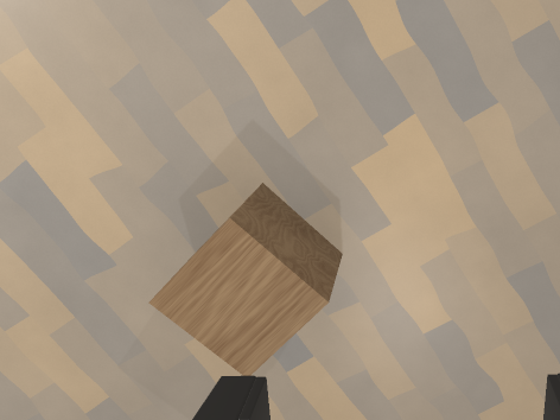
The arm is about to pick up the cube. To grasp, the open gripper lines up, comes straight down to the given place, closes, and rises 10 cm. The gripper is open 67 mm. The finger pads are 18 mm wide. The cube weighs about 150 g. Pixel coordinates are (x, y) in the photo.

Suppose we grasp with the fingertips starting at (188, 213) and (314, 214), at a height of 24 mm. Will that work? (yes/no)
no
